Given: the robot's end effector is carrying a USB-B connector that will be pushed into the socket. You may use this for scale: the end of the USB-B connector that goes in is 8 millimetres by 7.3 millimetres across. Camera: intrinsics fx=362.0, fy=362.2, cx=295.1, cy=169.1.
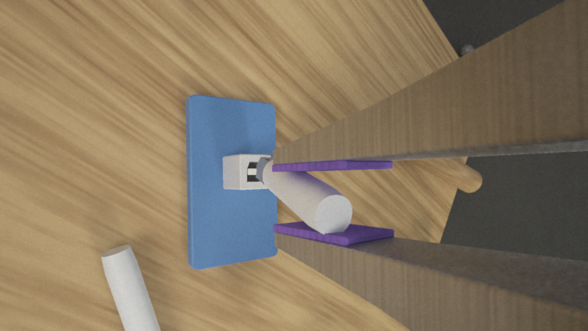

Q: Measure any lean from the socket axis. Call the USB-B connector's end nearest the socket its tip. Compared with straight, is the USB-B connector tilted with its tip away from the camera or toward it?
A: It's tilted with its tip away from the camera.

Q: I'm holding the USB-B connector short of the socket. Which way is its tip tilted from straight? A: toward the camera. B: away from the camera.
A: B

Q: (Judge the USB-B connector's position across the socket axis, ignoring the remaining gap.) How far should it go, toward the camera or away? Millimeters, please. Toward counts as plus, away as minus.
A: -1 mm

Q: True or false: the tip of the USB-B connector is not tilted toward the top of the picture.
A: False

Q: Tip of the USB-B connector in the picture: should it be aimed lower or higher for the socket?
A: lower

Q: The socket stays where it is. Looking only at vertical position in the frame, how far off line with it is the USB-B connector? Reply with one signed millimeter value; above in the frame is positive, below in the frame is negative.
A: +1 mm

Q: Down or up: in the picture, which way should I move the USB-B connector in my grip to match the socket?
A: down
